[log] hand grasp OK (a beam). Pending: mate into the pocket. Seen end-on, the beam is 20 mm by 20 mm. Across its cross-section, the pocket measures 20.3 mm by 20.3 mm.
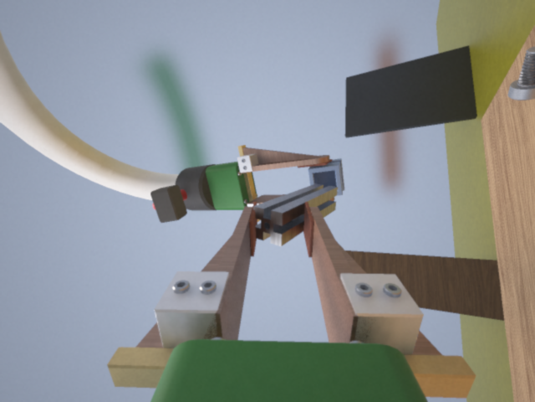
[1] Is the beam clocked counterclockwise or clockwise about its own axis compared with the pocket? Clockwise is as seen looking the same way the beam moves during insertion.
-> Clockwise
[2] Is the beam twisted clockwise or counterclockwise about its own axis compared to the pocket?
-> Clockwise
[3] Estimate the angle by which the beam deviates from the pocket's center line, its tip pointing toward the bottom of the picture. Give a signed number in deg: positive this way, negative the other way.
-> 3
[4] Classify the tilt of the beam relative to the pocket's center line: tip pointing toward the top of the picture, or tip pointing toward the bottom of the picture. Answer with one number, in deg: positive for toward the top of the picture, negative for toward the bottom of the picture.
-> -3
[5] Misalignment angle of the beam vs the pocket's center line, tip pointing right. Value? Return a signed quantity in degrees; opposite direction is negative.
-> 18
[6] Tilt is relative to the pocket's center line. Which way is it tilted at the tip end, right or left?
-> right
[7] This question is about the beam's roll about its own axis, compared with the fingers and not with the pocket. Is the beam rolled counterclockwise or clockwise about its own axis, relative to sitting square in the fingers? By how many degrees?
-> Clockwise, 2°
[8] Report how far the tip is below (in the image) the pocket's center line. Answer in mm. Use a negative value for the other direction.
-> 6.4
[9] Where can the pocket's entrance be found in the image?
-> (325, 182)
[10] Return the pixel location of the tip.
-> (325, 196)
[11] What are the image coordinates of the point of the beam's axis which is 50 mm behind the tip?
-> (297, 210)
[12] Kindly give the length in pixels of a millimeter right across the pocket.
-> 1.1
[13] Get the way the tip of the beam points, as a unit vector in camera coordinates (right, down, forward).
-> [0.58, -0.21, 0.79]
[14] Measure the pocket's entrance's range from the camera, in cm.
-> 23.8 cm
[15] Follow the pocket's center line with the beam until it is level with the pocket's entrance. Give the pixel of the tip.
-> (327, 188)
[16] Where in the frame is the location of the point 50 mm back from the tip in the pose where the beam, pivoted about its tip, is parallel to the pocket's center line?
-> (319, 217)
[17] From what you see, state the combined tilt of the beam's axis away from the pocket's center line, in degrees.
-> 18°
